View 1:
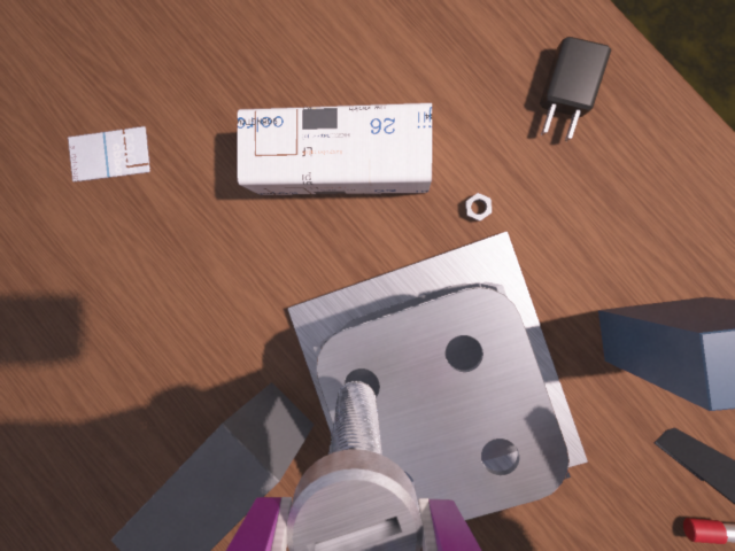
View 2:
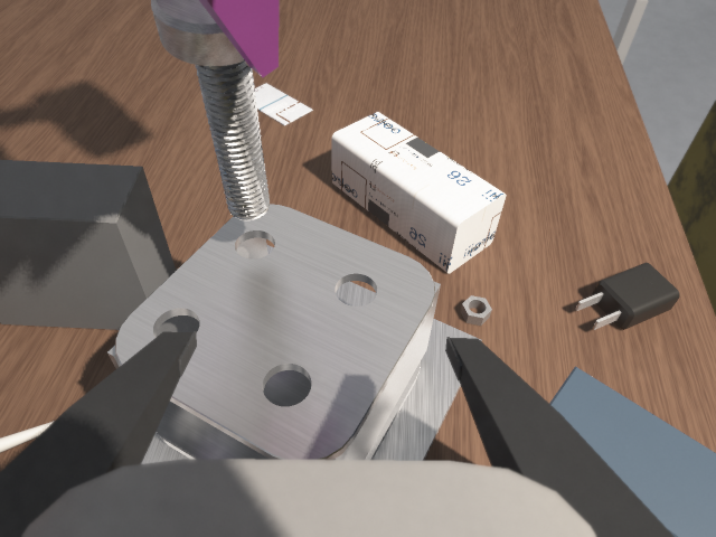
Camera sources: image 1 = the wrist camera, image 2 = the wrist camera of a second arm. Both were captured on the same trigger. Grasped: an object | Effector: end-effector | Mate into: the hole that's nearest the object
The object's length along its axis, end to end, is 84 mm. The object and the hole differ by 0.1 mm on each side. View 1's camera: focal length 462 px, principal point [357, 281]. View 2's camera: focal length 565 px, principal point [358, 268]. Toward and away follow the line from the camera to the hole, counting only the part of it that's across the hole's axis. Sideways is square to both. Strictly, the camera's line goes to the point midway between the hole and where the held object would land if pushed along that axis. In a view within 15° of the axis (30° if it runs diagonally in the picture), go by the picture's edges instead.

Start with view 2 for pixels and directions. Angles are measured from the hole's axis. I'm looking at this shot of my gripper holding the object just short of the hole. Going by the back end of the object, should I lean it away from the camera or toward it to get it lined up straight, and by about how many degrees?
Away from the camera, 8°

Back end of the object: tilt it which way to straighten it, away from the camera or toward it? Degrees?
Away from the camera, 8°

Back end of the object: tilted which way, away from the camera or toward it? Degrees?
Toward the camera, 8°
